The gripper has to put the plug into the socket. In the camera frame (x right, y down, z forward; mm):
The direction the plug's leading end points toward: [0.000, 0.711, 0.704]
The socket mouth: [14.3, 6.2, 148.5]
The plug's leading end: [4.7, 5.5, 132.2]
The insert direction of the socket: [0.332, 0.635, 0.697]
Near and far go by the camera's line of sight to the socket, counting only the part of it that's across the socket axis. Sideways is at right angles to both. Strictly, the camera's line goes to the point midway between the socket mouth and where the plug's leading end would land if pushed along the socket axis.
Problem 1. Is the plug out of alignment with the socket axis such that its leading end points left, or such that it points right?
left
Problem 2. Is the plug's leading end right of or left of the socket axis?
left
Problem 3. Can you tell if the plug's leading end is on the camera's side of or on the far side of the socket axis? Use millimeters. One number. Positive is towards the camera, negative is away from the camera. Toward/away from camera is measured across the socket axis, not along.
+9
